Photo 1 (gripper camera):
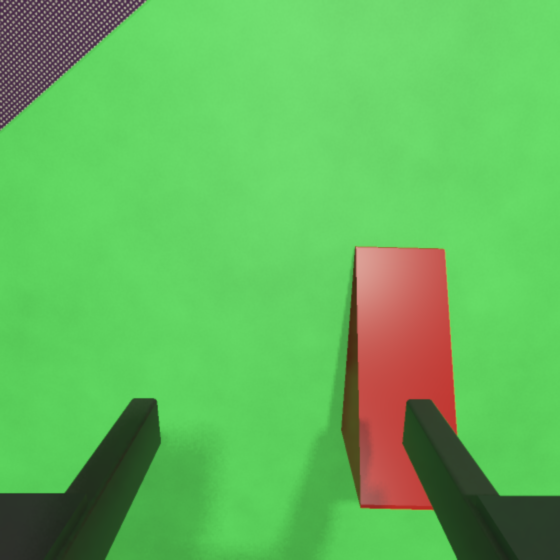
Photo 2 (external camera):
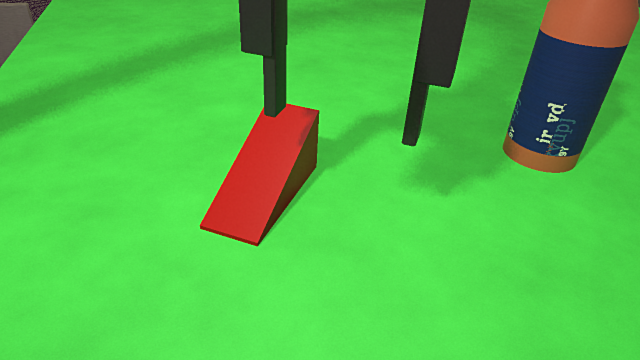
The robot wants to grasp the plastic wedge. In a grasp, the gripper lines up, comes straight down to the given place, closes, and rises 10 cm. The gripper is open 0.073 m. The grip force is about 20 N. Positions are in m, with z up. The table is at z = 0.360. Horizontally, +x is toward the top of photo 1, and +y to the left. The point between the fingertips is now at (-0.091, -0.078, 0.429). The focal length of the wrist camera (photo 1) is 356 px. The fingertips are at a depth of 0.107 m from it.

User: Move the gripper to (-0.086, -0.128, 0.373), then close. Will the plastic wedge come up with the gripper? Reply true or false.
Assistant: true
